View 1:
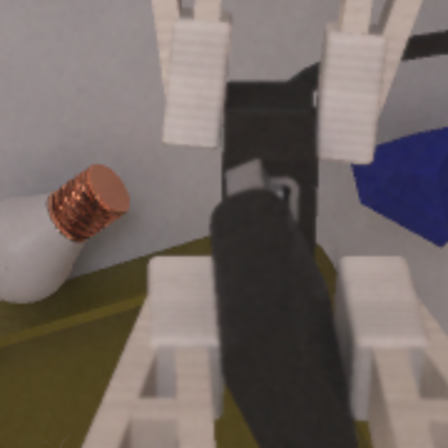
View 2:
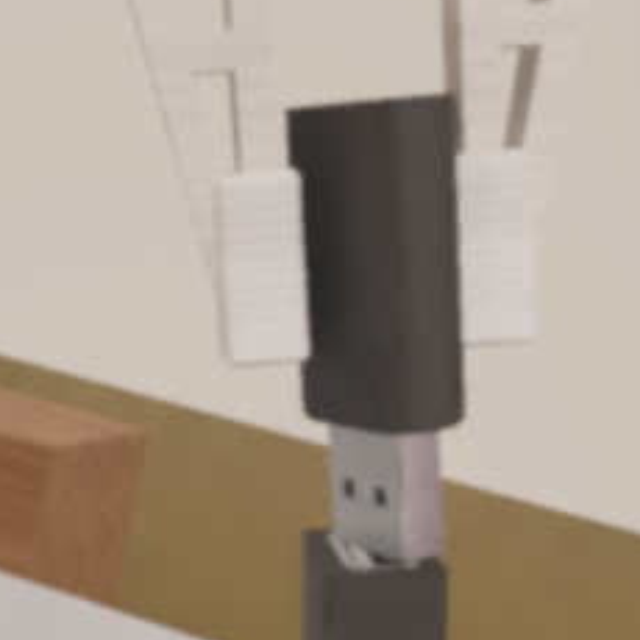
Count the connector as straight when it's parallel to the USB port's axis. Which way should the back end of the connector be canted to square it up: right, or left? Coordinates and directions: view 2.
It should be canted right.
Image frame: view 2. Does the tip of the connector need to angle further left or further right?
Further left
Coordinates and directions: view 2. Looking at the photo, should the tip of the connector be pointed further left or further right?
It should be pointed further left.
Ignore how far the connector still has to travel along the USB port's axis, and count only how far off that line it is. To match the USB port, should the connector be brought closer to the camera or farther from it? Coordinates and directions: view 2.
Farther
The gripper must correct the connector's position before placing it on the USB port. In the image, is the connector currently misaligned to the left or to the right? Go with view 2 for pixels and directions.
To the right
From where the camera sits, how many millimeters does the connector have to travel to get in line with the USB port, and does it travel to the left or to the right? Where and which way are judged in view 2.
2 mm, to the left
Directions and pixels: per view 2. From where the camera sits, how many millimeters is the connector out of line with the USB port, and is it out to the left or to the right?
2 mm, to the right
